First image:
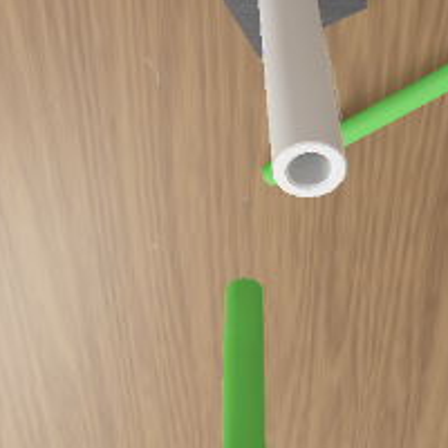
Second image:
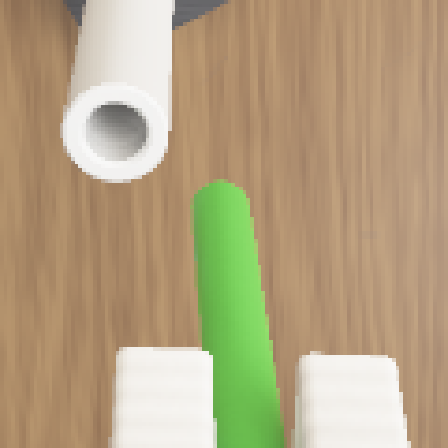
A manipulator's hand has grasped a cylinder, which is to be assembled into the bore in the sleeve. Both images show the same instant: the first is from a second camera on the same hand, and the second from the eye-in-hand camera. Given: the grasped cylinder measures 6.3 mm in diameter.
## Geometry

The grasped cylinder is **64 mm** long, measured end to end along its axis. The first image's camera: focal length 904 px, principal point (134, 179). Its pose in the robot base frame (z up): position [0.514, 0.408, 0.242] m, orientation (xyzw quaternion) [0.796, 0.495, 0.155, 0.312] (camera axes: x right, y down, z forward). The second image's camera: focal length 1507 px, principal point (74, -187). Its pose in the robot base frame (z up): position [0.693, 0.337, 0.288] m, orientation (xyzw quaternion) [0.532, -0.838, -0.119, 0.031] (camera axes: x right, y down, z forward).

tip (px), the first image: (244, 290)
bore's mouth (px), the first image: (310, 171)
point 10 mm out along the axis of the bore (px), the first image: (314, 207)
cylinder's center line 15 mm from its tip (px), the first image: (244, 365)
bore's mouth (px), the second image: (115, 134)
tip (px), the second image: (220, 208)
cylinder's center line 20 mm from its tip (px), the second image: (230, 304)
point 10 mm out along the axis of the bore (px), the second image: (111, 170)
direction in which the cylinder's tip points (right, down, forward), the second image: [0.04, -0.20, 0.98]
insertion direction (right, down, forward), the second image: [0.07, -0.23, 0.97]
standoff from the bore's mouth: 26.2 mm
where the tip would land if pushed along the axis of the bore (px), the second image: (216, 106)
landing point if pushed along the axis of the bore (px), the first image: (240, 187)
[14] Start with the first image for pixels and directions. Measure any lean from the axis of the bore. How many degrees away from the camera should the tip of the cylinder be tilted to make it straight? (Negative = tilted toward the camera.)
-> 2°
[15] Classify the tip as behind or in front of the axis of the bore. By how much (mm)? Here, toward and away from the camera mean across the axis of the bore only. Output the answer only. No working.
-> behind, 2.5 mm
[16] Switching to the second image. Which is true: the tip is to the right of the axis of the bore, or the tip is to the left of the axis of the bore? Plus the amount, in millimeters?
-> right, 12.6 mm
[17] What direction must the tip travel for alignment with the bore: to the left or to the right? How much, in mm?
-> left, 12.6 mm
